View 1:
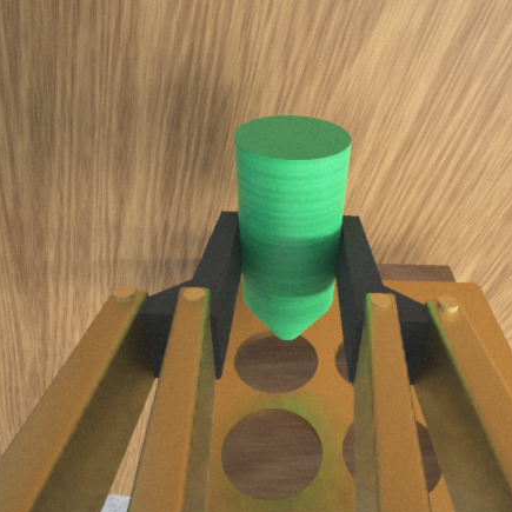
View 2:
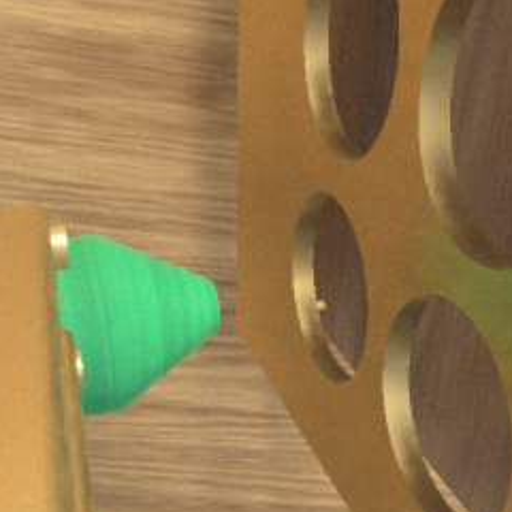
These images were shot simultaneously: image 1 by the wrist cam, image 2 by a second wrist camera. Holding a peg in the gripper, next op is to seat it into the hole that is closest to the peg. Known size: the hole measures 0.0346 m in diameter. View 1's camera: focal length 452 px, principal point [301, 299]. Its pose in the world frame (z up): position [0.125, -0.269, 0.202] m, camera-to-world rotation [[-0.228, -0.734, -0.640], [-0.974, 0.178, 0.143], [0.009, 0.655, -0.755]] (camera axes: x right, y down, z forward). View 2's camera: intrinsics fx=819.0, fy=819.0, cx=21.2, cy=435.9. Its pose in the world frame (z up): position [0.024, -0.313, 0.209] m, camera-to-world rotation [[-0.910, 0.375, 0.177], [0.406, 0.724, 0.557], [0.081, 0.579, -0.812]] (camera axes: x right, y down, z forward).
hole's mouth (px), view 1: [276, 359]
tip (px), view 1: [286, 331]
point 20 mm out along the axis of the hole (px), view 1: [276, 324]
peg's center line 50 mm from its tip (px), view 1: [290, 211]
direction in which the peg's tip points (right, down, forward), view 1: [-0.04, 0.75, 0.65]
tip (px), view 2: [212, 305]
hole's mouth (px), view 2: [326, 289]
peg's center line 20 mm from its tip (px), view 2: [98, 325]
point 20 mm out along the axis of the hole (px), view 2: [216, 307]
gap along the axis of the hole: 22 mm
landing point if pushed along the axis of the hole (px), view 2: [341, 284]
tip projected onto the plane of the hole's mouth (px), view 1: [285, 370]
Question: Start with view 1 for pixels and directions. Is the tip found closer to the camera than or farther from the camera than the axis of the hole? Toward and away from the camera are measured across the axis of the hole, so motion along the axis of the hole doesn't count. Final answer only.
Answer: closer
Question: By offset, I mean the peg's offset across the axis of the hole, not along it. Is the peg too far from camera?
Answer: No
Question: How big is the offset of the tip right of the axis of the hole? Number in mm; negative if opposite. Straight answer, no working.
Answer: +4
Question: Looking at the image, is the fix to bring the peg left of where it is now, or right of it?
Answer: The fix is to bring it left.
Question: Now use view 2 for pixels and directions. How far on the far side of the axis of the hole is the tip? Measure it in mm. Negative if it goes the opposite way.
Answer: -7
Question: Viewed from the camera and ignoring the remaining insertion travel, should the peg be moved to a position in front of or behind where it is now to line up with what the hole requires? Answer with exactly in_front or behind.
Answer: behind
